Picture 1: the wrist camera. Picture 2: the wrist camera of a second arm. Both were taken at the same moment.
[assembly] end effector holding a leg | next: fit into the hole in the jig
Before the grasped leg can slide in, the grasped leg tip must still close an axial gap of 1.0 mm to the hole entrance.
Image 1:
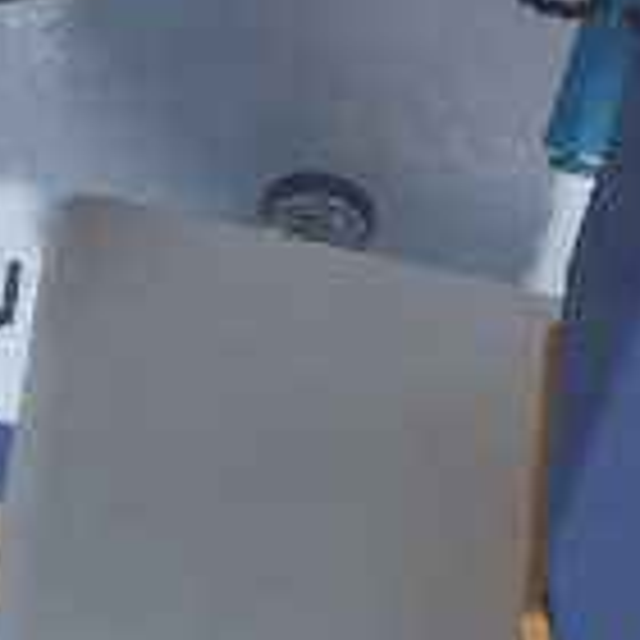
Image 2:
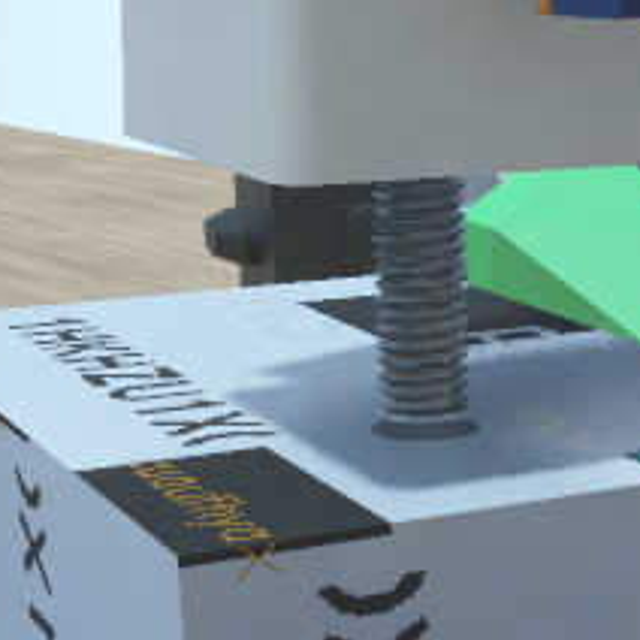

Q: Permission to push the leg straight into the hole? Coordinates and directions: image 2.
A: Yes. It's lined up and straight, so push it straight in.
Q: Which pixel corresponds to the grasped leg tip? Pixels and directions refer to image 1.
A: [315, 228]
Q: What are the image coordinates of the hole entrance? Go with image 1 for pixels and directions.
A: [318, 217]
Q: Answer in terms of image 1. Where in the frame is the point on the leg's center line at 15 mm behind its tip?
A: [287, 411]
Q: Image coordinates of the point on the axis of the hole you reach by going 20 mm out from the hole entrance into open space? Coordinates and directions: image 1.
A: [277, 463]
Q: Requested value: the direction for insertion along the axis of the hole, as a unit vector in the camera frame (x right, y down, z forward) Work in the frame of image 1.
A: [0.07, -0.79, 0.61]
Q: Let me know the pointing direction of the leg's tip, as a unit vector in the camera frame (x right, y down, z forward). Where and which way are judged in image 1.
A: [0.06, -0.79, 0.61]
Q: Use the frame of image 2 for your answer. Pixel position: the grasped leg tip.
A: [424, 413]
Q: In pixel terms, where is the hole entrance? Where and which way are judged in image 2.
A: [425, 427]
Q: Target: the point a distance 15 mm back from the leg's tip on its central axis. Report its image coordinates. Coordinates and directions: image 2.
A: [418, 176]
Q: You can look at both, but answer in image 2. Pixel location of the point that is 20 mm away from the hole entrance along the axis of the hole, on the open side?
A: [416, 109]
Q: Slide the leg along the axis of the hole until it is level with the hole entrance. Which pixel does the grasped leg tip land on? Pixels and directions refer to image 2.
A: [424, 427]
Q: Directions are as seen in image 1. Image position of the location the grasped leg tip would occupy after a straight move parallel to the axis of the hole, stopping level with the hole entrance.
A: [317, 217]
